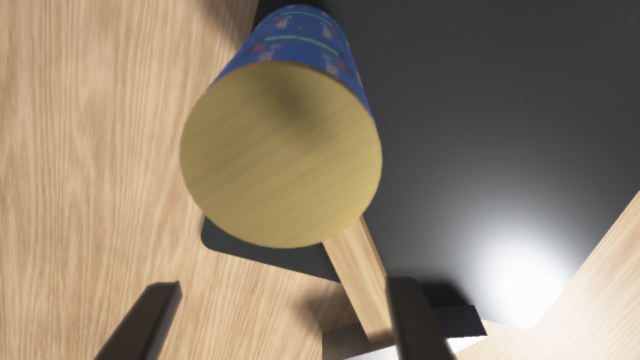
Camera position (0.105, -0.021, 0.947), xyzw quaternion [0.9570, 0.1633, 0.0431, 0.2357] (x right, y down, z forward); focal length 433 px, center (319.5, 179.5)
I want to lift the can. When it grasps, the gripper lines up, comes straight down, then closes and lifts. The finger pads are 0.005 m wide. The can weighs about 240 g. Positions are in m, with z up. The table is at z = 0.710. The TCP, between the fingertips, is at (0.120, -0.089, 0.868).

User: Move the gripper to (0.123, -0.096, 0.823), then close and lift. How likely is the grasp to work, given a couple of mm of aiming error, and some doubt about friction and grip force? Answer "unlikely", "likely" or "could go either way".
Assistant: unlikely

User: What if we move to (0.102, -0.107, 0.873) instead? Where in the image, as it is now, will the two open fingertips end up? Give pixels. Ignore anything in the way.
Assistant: (85, 338) and (288, 333)

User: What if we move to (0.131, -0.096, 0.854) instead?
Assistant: (228, 282) and (403, 278)

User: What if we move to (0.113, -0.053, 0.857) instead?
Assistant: (190, 126) and (411, 120)
